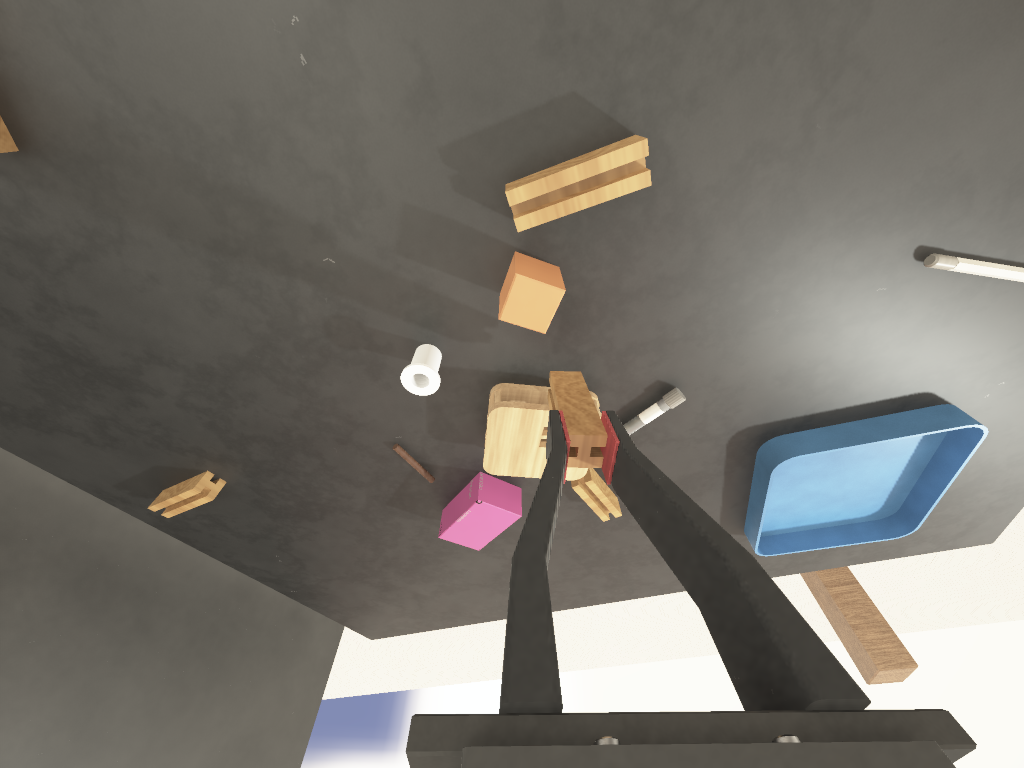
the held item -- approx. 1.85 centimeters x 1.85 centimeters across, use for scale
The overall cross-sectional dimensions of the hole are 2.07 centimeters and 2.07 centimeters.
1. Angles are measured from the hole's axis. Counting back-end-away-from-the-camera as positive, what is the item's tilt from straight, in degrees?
-10 degrees
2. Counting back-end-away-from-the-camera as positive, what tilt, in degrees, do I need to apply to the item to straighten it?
10 degrees
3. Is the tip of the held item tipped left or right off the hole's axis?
left
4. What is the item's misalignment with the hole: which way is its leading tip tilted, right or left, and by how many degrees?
Left, 3 degrees
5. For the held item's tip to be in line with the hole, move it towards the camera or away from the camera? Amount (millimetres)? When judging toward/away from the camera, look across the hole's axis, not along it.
away, 51.8 mm
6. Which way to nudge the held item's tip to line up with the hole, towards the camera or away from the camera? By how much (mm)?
away, 51.8 mm
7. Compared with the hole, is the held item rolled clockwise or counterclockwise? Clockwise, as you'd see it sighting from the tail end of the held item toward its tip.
counterclockwise
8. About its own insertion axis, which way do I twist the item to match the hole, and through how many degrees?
Clockwise, through 5 degrees.
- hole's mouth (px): (555, 438)
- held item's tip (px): (563, 384)
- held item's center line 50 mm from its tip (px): (578, 434)
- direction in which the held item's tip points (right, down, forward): [-0.02, -0.47, 0.88]
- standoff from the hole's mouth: 5.4 mm
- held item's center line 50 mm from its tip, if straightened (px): (575, 448)
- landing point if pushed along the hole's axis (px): (562, 379)
